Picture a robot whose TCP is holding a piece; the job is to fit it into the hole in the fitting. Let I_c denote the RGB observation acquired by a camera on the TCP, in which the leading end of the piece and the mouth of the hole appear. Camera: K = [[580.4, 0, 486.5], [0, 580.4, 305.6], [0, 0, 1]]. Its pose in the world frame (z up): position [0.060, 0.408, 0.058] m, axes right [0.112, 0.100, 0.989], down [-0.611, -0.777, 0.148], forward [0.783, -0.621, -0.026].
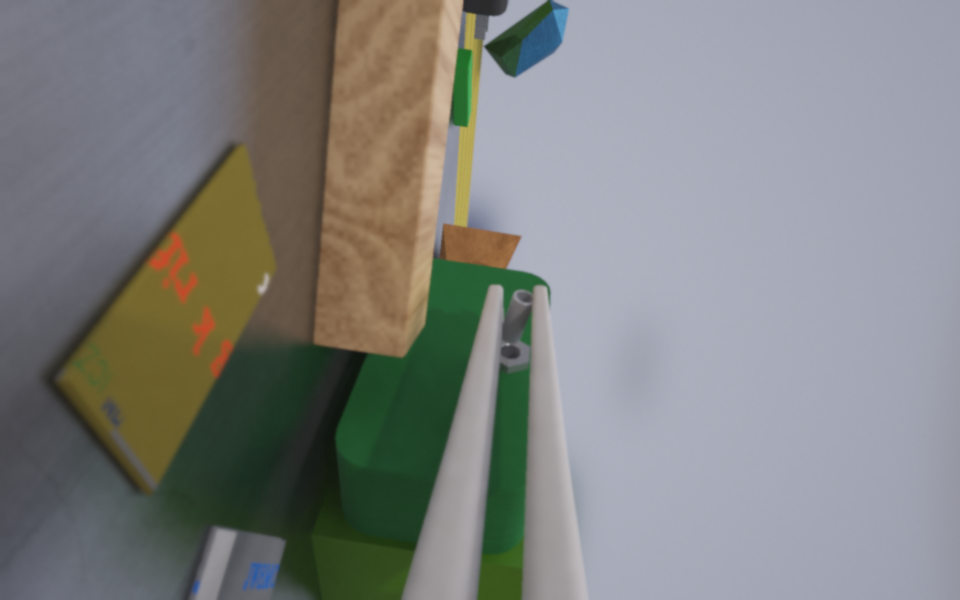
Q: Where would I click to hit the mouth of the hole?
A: (510, 351)
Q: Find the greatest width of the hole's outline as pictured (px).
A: 21 px
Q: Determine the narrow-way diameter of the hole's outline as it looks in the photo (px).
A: 14 px
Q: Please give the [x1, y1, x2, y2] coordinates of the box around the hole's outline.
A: [499, 344, 520, 358]
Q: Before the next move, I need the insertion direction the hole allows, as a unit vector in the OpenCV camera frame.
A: [-0.10, 0.78, 0.62]
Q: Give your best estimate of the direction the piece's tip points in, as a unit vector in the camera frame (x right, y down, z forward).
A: [-0.25, 0.74, 0.62]
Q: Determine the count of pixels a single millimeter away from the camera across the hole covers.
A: 1.9
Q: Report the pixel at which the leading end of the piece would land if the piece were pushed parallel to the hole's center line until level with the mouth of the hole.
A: (503, 372)
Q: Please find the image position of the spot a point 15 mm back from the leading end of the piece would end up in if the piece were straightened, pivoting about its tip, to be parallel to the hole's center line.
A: (515, 299)
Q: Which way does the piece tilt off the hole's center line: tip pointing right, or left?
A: left
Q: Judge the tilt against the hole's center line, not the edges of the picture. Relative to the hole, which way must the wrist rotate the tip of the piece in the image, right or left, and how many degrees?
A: Right, 9 degrees
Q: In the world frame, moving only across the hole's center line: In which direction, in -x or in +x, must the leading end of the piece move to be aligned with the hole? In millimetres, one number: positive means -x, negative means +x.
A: -11
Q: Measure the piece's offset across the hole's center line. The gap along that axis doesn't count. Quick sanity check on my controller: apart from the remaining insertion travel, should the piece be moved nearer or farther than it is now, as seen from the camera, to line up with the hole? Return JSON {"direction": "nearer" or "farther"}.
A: {"direction": "farther"}
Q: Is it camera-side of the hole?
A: Yes.
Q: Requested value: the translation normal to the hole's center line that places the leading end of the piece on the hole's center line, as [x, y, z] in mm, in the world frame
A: [10.6, 0.0, 1.4]
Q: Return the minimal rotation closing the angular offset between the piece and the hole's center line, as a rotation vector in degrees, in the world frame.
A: [-9, 0, 0]
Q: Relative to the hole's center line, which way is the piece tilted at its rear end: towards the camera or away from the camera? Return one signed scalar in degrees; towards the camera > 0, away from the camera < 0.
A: 0
